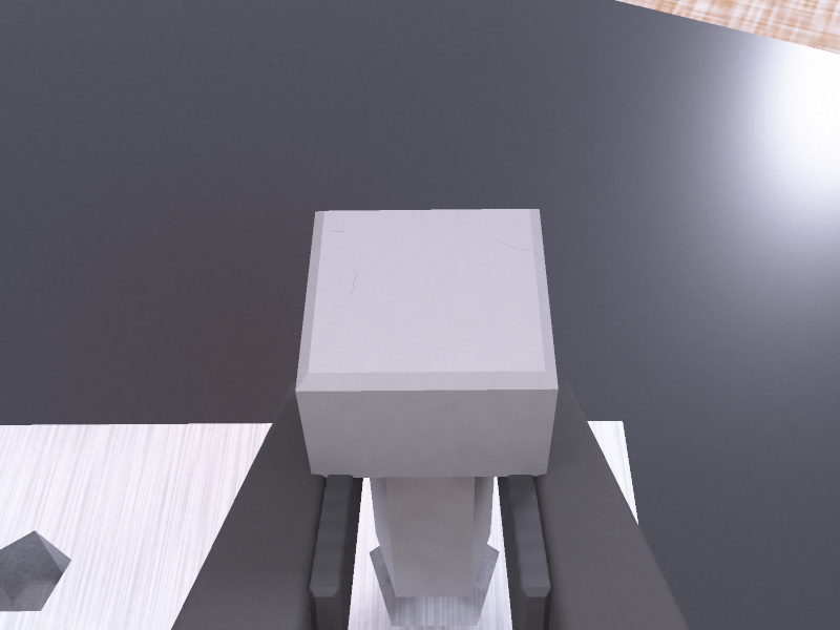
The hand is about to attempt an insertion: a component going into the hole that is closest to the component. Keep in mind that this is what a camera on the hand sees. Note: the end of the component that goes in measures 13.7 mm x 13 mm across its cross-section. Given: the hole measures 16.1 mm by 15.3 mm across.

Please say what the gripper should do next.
It's lined up and straight, so guide it straight in.
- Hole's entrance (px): (434, 571)
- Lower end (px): (433, 550)
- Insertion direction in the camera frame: [0.01, 0.65, 0.76]
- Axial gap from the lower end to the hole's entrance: 4.6 mm
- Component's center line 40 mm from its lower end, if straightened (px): (428, 332)
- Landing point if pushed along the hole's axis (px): (433, 568)
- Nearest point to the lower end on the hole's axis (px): (434, 553)
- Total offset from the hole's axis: 0.4 mm
